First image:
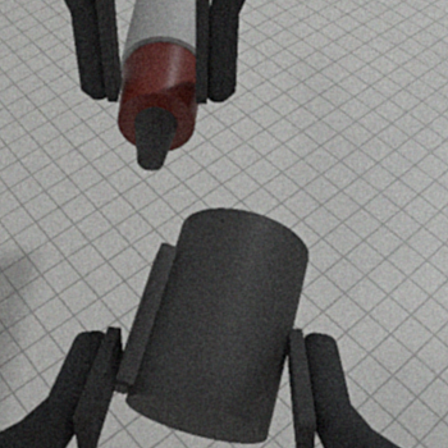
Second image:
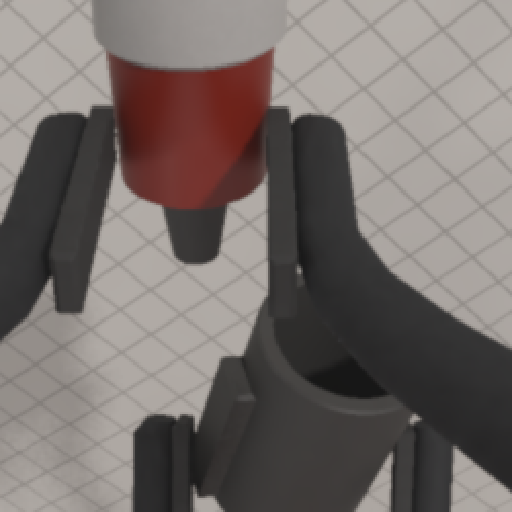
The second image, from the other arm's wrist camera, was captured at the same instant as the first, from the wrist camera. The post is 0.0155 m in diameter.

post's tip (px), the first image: (150, 161)
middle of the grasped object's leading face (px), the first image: (245, 243)
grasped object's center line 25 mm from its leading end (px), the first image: (203, 392)
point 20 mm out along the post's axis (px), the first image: (137, 254)
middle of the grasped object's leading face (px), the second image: (349, 336)
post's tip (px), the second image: (196, 251)
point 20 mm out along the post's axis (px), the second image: (201, 398)
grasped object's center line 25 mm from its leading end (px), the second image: (293, 455)
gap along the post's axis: 14 mm
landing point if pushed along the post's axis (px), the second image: (355, 231)
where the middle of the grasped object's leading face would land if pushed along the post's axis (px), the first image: (245, 179)

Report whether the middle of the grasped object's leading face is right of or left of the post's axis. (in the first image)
right

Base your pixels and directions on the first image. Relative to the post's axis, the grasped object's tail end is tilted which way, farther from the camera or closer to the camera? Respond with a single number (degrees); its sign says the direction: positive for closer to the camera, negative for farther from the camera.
-12

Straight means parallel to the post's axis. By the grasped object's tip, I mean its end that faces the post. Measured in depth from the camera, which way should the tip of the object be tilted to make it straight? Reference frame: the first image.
Away from the camera

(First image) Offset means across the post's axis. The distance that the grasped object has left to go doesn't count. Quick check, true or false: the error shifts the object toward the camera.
False

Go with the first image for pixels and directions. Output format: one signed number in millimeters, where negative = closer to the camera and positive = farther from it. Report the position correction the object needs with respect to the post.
-3

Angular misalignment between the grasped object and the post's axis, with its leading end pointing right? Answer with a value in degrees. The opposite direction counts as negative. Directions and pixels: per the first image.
12

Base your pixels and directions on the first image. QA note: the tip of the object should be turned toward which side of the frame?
Left
